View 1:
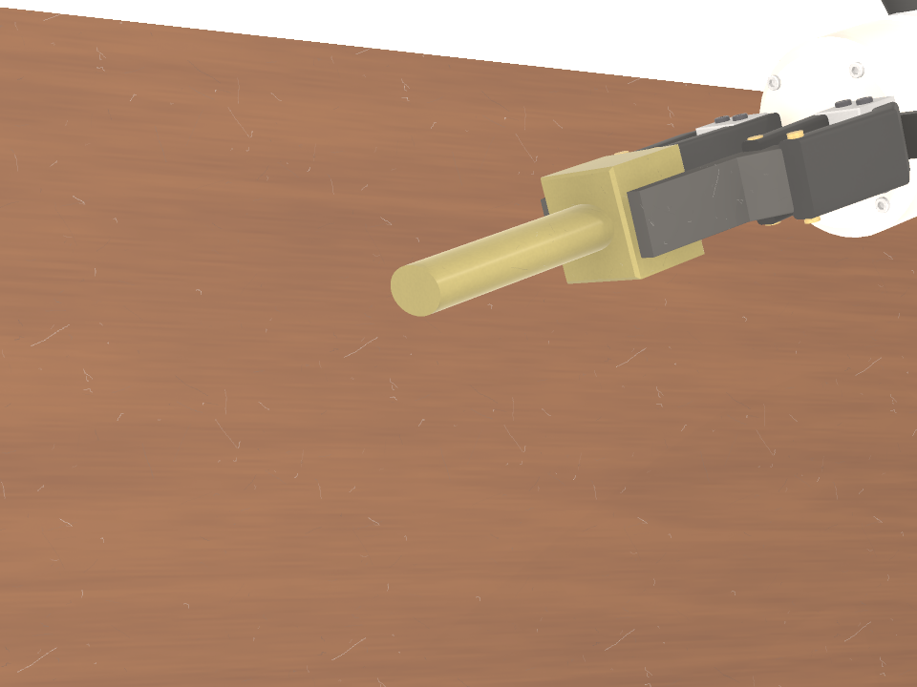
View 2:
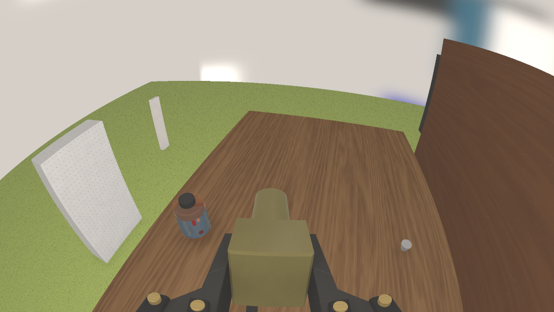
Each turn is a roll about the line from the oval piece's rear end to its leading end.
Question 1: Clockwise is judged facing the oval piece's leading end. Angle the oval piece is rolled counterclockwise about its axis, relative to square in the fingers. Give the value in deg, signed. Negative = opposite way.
2.0
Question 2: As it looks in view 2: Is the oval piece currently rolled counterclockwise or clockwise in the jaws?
Clockwise
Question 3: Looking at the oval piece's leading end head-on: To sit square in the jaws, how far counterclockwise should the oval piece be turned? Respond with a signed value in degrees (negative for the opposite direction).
-2.0
